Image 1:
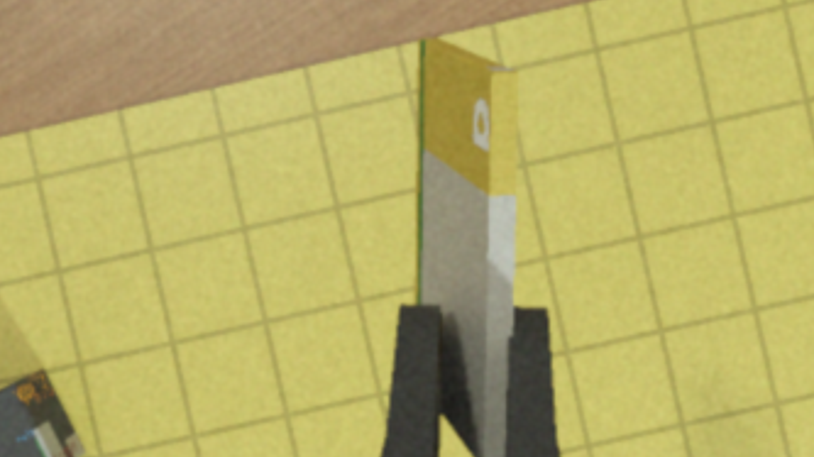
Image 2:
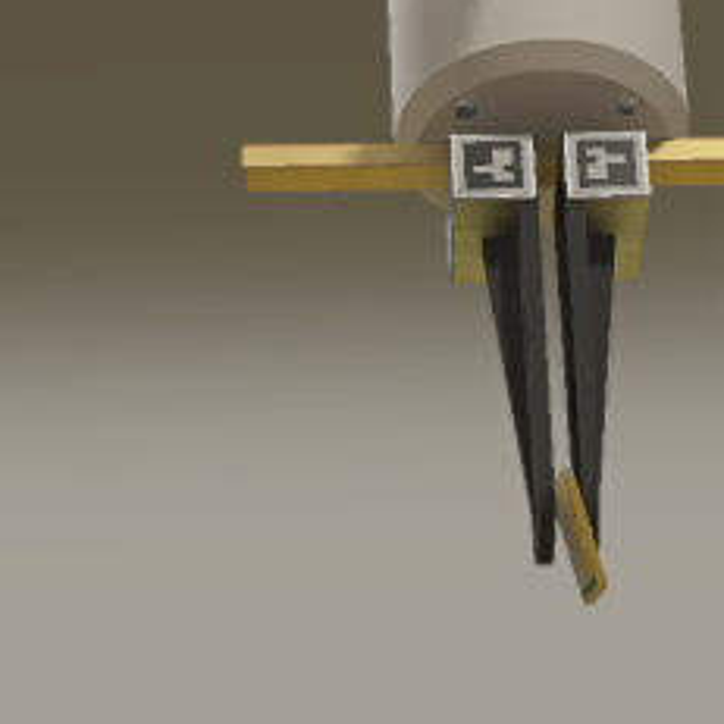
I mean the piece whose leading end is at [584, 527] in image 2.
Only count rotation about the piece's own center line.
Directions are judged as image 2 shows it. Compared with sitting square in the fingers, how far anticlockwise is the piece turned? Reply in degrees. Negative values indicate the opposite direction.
16

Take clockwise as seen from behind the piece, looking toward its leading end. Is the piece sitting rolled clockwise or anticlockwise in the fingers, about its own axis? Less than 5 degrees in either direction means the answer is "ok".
clockwise

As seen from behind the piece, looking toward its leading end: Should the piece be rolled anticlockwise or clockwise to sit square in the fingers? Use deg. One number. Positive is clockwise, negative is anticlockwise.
-16

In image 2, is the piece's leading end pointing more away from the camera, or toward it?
toward
